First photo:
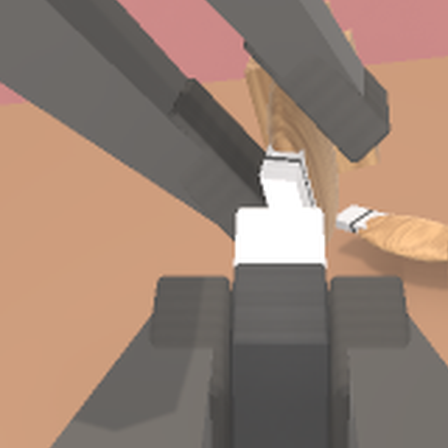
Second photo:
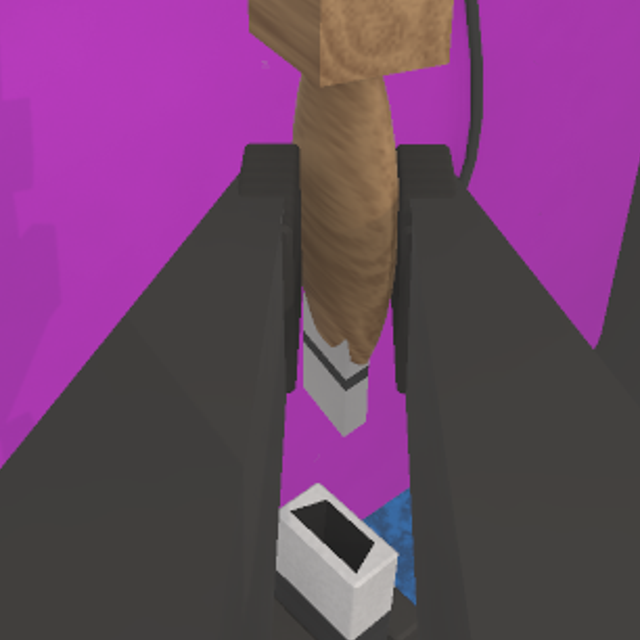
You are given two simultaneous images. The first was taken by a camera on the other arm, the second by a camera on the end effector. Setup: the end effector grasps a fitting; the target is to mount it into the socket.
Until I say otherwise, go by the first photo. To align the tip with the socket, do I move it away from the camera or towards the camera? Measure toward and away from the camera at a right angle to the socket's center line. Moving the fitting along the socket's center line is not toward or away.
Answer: Towards

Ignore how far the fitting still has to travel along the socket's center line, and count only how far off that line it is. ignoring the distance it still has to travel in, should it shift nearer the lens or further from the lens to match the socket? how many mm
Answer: nearer the lens, 2.4 mm

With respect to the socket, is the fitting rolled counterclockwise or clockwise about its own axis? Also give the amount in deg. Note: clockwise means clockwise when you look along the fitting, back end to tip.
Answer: Clockwise, 16°

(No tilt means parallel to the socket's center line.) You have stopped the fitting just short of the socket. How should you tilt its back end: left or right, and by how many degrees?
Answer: Left, 4°

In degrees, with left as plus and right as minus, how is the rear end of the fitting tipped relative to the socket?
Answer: -4°

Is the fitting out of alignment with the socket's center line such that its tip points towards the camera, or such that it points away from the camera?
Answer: Towards

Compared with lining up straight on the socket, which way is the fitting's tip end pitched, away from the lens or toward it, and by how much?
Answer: Toward the lens, 7°

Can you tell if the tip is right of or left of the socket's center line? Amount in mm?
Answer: Right, 0.9 mm

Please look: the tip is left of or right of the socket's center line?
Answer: Right
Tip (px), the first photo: [289, 220]
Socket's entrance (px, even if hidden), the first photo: [280, 283]
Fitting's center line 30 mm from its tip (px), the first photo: [306, 144]
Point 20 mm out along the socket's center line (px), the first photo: [280, 192]
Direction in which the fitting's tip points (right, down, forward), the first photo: [-0.07, 0.42, -0.91]
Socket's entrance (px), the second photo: [336, 531]
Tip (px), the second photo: [336, 407]
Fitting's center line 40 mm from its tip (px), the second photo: [345, 74]
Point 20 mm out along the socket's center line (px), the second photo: [345, 415]
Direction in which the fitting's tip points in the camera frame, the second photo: [-0.03, 0.88, 0.47]
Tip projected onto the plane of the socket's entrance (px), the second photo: [328, 514]
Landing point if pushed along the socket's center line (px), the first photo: [290, 307]

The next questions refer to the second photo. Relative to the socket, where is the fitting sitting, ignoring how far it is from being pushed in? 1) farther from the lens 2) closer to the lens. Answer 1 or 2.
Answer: 1

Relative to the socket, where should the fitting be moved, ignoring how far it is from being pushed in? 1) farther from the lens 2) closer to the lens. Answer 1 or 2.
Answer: 2
